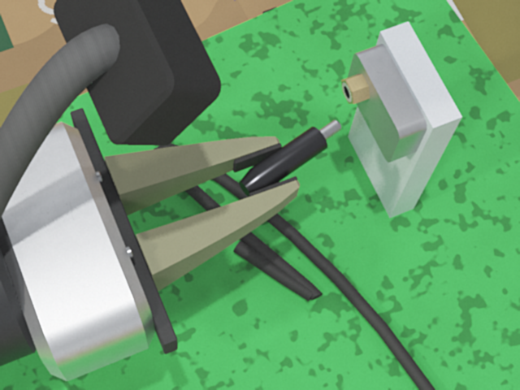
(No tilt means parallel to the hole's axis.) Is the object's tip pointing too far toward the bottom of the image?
No
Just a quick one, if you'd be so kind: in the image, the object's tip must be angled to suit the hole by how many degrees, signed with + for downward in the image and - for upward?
+13°
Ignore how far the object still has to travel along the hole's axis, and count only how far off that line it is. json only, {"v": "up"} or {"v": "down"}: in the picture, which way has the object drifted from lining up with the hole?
{"v": "down"}
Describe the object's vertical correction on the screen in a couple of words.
Move it up
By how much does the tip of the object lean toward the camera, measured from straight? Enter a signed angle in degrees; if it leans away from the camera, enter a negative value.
-7°
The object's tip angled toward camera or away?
away
